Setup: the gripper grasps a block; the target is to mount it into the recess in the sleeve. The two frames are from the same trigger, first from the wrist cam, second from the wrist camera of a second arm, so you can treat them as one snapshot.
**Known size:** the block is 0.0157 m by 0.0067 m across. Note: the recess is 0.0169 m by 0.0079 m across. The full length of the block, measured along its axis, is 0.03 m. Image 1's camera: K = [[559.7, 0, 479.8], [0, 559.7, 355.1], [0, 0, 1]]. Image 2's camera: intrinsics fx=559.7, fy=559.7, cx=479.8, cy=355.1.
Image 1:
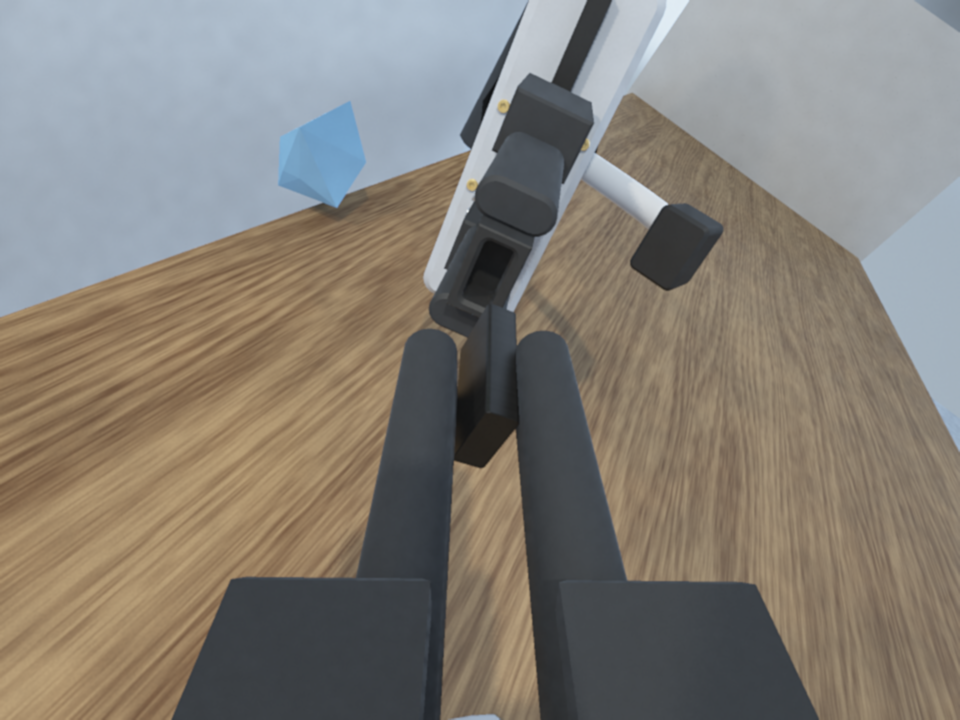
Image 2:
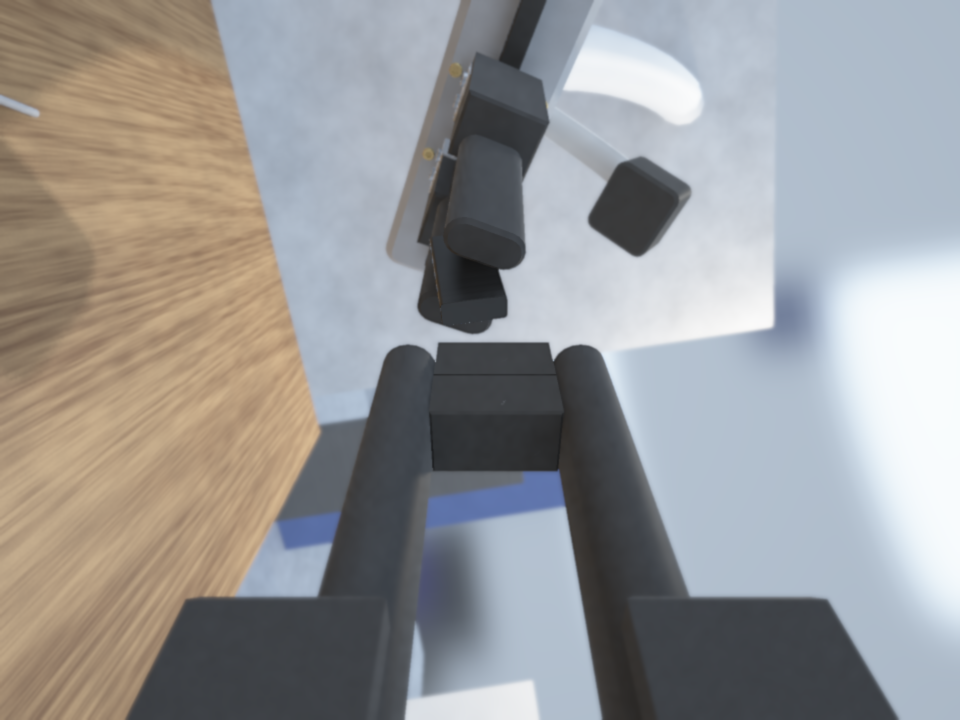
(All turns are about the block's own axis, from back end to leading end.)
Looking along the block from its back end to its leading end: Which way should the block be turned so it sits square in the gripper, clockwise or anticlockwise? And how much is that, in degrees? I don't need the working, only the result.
23.4° anticlockwise
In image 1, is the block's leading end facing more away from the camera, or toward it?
away
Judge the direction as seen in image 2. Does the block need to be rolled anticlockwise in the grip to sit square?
no
